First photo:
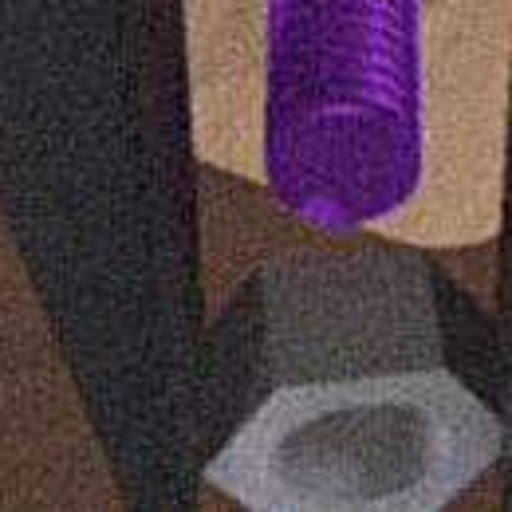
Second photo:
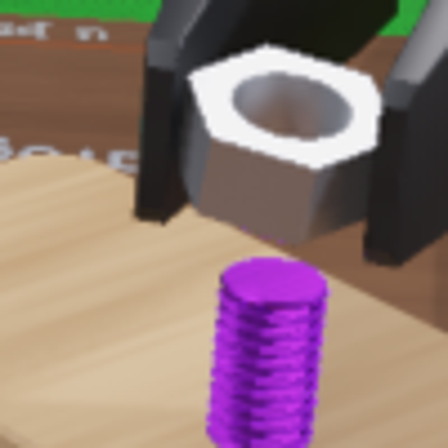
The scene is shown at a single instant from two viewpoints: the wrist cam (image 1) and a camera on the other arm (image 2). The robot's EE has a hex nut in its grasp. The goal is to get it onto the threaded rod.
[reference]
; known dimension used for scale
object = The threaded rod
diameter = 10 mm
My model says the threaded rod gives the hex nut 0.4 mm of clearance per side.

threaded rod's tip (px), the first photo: [342, 170]
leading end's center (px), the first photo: [339, 332]
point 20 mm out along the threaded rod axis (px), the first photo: [342, 428]
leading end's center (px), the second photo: [273, 186]
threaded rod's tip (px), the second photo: [274, 279]
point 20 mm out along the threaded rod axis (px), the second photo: [294, 72]
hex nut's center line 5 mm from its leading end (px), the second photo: [284, 139]
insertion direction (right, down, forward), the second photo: [-0.02, 0.87, 0.50]
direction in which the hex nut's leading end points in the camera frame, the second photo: [-0.09, 0.76, 0.65]
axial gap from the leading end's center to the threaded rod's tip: 10.3 mm
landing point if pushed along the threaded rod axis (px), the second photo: [263, 291]
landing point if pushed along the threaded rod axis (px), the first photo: [340, 205]

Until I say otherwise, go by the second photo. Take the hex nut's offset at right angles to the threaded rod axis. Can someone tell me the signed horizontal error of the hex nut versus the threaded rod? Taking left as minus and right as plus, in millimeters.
-0.8 mm

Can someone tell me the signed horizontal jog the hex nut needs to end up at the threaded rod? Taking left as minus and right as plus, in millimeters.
+0.8 mm

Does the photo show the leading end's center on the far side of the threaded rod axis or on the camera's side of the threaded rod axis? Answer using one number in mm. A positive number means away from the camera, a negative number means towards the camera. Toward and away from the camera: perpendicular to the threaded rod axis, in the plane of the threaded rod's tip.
-2.8

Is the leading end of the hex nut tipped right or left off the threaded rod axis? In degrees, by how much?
6° left

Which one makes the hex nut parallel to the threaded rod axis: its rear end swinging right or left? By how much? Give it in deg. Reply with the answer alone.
6° left

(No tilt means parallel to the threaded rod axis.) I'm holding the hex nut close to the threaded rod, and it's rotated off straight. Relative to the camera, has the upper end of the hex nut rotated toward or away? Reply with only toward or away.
toward

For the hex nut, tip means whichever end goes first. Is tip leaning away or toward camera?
away
